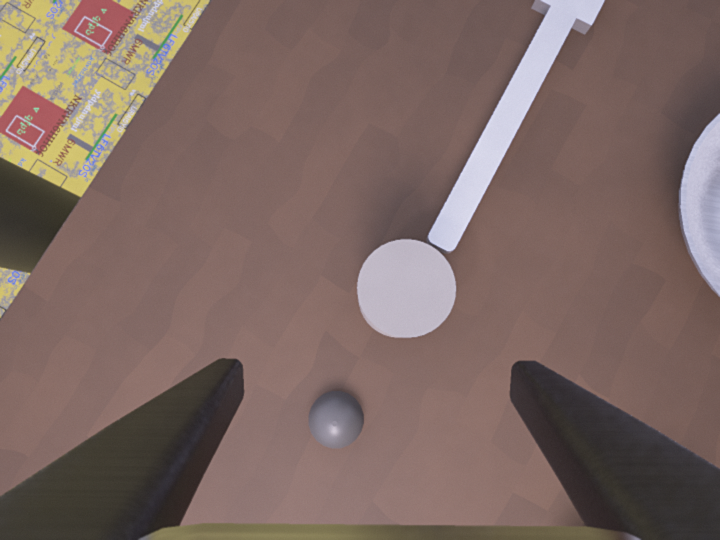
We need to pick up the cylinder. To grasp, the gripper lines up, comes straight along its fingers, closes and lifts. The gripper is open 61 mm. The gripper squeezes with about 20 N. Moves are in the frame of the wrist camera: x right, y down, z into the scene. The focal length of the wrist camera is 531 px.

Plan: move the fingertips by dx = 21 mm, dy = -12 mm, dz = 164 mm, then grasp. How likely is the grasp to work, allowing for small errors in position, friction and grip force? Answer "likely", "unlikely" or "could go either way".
likely
